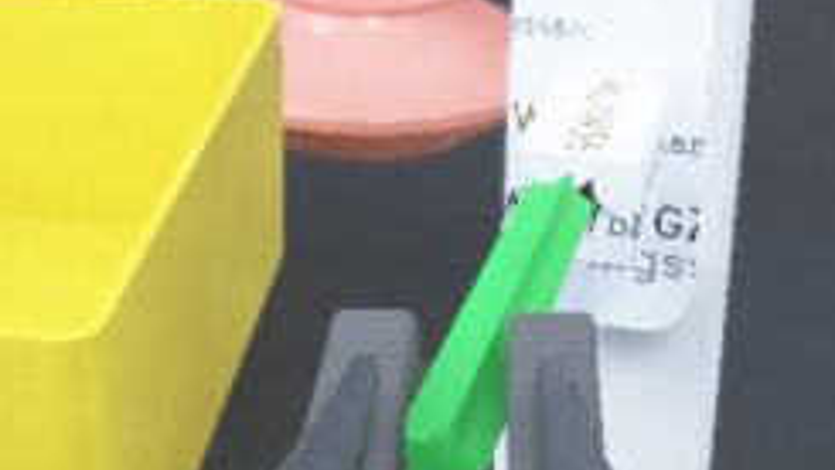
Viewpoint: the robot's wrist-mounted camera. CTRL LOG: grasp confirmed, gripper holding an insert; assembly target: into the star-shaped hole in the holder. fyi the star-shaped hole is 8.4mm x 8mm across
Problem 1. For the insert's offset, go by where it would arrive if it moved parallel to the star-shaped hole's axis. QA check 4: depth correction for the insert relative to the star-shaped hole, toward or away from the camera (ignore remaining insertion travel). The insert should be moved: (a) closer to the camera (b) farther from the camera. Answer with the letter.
b

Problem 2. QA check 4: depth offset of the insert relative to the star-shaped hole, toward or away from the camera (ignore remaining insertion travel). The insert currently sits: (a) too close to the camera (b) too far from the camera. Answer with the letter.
a

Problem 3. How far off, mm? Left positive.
2.4 mm

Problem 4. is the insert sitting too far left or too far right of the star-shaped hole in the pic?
too far left

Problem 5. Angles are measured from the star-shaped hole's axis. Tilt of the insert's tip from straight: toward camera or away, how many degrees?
Away, 4°
